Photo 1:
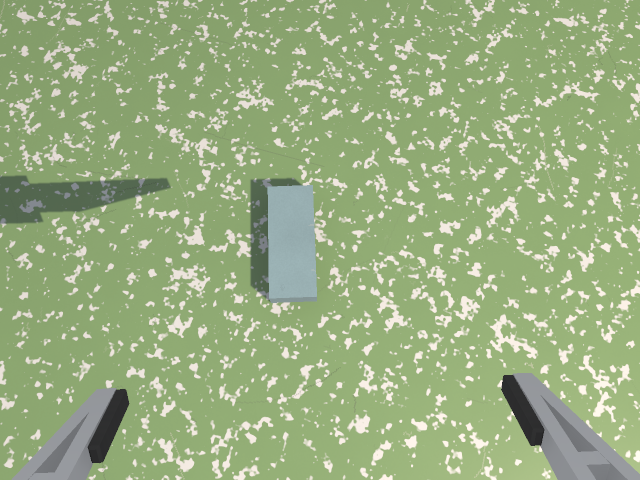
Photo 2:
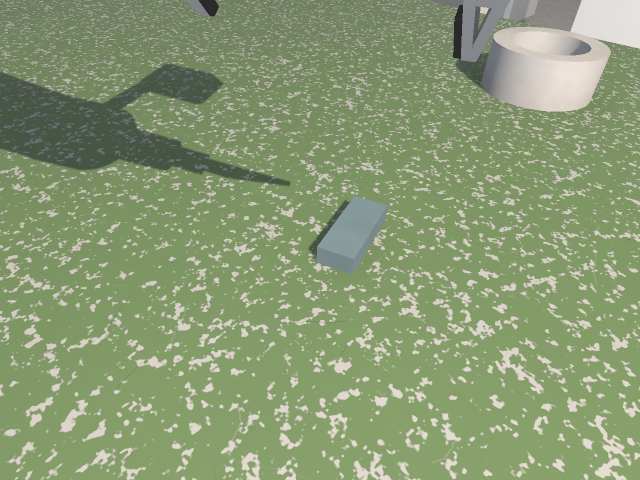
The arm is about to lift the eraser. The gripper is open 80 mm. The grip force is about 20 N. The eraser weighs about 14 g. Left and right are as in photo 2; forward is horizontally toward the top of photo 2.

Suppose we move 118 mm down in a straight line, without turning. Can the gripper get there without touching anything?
Yes.
